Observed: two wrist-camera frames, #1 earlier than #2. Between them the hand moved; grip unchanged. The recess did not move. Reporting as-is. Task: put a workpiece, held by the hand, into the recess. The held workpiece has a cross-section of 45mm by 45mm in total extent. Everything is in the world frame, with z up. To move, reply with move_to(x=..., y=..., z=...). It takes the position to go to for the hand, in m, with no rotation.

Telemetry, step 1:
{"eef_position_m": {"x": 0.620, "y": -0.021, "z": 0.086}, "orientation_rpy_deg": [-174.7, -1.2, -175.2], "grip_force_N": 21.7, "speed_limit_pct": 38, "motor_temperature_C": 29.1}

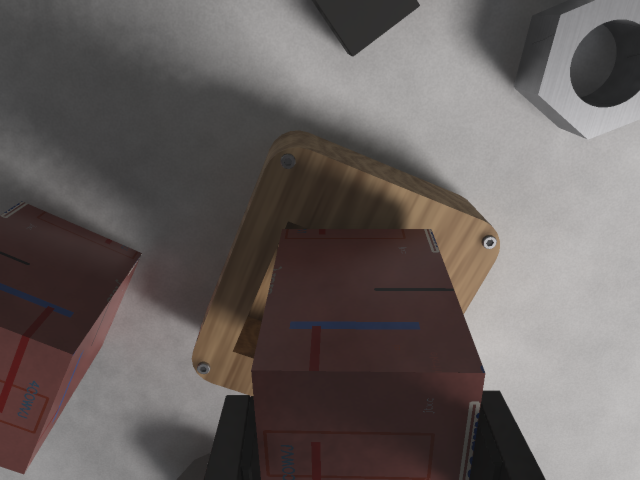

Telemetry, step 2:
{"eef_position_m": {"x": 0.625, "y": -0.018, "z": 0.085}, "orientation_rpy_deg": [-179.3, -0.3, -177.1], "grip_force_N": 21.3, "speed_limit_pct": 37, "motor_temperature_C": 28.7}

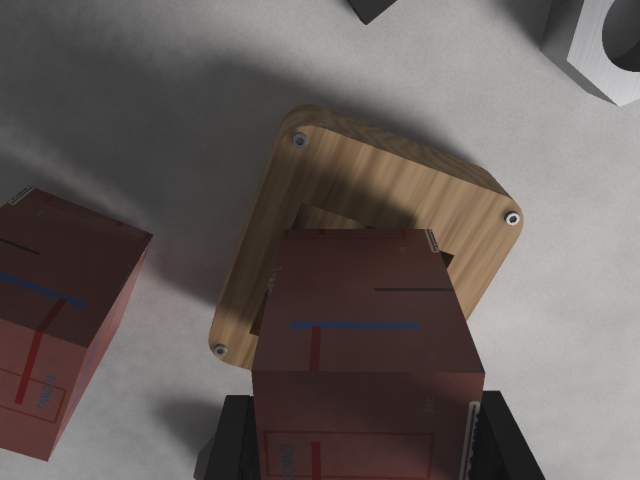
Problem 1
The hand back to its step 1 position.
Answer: move_to(x=0.620, y=-0.021, z=0.086)
